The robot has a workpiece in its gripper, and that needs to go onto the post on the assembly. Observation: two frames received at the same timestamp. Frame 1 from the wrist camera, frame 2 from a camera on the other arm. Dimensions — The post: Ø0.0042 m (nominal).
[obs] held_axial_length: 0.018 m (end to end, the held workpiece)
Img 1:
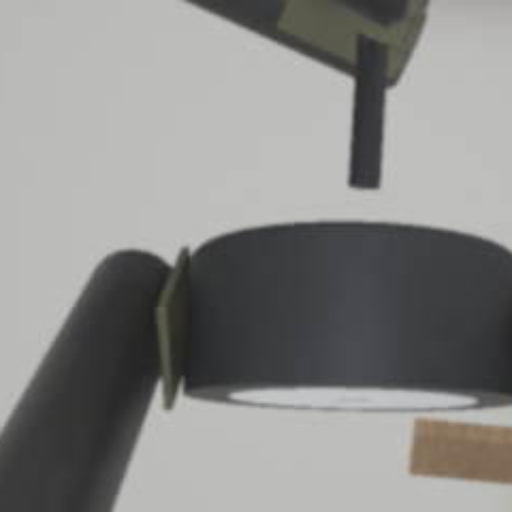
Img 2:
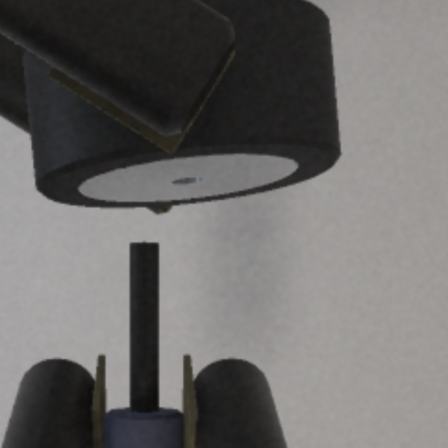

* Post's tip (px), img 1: (364, 186)
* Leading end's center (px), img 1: (356, 260)
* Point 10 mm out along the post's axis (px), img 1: (359, 265)
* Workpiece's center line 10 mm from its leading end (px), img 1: (354, 337)
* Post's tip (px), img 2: (144, 243)
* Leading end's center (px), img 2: (187, 180)
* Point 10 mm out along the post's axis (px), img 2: (144, 171)
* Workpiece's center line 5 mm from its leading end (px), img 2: (184, 145)
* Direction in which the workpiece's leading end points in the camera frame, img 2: [0.10, 0.99, 0.04]
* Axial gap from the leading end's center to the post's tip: 8.7 mm
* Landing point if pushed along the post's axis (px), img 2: (187, 242)
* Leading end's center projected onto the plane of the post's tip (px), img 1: (360, 195)

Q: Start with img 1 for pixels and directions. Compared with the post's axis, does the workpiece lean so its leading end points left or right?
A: Left

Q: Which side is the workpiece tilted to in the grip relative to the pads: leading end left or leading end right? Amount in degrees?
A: 0 degrees

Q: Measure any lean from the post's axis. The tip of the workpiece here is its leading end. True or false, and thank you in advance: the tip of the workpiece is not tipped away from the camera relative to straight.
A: False

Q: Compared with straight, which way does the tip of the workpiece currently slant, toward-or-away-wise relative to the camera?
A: Away from the camera

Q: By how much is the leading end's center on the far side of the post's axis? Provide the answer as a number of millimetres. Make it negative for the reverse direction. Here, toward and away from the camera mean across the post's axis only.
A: 6.1

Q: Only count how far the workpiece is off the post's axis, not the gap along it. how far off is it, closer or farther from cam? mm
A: farther, 6.1 mm
